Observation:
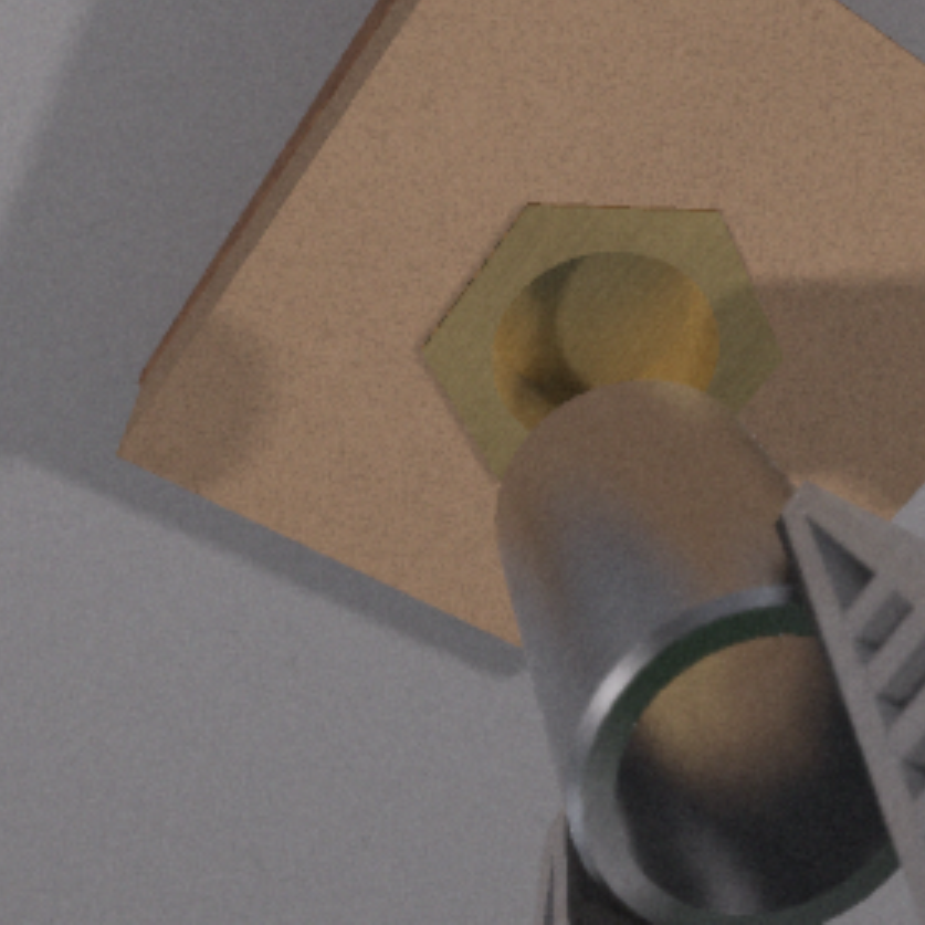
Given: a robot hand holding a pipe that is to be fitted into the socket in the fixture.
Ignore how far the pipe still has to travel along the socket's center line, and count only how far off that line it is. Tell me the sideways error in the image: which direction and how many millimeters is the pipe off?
Left, 3 mm
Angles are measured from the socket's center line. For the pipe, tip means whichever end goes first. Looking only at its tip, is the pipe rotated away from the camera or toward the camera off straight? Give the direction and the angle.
Away from the camera, 8°
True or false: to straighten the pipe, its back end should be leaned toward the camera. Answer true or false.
false
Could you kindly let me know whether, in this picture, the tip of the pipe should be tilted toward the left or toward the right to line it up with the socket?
The tip should be tilted toward the right.
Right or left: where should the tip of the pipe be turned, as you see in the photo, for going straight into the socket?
right
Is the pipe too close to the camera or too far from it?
Too close
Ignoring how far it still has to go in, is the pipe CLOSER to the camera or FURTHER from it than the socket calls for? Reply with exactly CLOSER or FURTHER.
CLOSER
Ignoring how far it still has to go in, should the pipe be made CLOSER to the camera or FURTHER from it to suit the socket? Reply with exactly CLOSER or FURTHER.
FURTHER
